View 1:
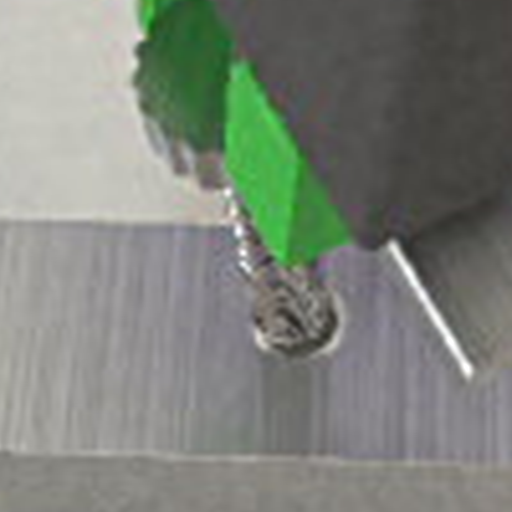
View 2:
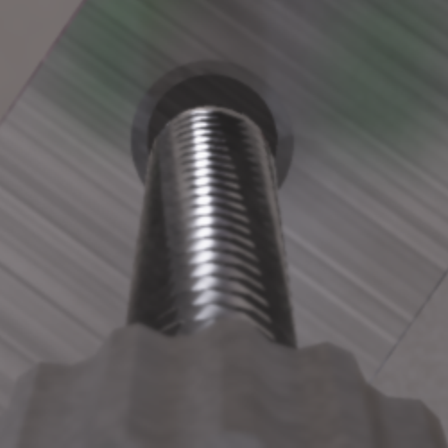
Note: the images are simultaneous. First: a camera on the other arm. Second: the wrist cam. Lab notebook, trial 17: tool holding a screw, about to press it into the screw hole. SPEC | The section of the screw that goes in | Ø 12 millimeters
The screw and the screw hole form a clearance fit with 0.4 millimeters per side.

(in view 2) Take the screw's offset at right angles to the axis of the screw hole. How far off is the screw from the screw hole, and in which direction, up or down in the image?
1.4 mm down

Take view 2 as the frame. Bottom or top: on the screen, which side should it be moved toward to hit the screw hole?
top

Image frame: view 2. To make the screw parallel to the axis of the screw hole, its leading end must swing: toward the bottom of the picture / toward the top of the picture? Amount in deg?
down, 5°

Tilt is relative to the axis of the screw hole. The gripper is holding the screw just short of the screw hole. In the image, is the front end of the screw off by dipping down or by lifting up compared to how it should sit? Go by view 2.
up

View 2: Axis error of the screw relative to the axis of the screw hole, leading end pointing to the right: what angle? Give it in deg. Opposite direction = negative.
-2

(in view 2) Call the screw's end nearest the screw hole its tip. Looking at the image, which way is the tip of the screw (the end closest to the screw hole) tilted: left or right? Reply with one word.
left
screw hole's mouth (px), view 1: [298, 318]
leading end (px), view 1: [290, 314]
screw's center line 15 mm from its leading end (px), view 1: [281, 270]
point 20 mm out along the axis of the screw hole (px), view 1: [295, 252]
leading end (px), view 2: [211, 163]
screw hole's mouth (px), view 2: [211, 141]
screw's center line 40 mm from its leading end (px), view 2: [210, 371]
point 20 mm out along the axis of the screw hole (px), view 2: [204, 196]
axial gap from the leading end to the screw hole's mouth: 2.9 mm
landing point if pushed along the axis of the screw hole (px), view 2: [212, 156]
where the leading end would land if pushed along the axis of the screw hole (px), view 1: [290, 323]

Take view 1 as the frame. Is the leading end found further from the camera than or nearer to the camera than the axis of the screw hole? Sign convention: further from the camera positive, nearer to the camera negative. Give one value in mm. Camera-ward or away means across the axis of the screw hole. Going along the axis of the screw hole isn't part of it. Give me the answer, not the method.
-0.7

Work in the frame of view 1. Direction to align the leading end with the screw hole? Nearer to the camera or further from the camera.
further
